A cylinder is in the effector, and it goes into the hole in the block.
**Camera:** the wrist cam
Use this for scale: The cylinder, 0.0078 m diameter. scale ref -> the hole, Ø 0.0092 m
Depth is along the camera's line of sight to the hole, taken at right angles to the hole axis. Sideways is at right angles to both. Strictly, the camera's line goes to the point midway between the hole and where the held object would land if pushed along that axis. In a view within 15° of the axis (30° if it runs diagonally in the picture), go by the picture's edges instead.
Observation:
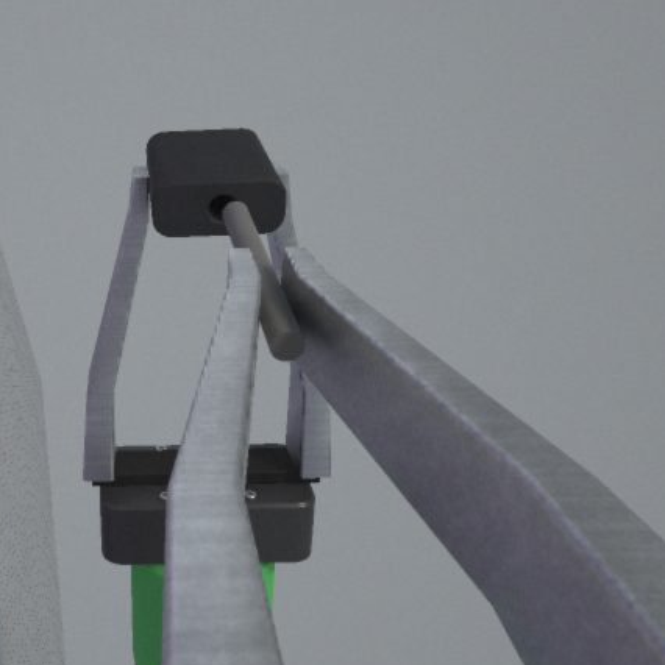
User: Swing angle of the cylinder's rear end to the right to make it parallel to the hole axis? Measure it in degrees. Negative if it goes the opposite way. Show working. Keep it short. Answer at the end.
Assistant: Tip at (235, 213)
50 mm back along its center line: (268, 297)
If it were straight, that would be at (263, 295)
The difference has a component of 3.7 px to the right
At about 4.2 px/mm, that's 3.7 / 4.2 = 0.9 mm
Its rear end leans asin(0.9 / 50) = 1° that way, so its tip points to the left
Answer: -1
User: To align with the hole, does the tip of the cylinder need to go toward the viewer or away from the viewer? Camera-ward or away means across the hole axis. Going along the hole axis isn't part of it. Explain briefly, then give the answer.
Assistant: Tip at (235, 213), hole at (223, 208)
Gap along the axis ≈ 17.2 mm
Pushed straight in, it lands at (227, 191)
Its miss has a component of 14.6 px toward the viewer
Scale that way ≈ 2.83 px/mm
Offset = 14.6 / 2.83 = 5.2 mm
Answer: Away
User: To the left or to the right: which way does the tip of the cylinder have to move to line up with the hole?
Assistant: Left
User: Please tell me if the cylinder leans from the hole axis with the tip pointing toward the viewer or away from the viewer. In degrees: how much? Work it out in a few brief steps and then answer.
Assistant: Tip at (235, 213)
50 mm back along its center line: (268, 297)
If it were straight, that would be at (263, 295)
The difference has a component of 3.2 px away from the viewer
At about 3.51 px/mm, that's 3.2 / 3.51 = 0.9 mm
Its rear end leans asin(0.9 / 50) = 1° that way, so its tip points toward the viewer
Answer: Toward, 1°
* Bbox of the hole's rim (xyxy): [208, 195, 237, 221]
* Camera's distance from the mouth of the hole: 24.4 cm
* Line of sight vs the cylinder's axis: 26°
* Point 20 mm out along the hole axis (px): (231, 235)
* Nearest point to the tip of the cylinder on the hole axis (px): (230, 231)
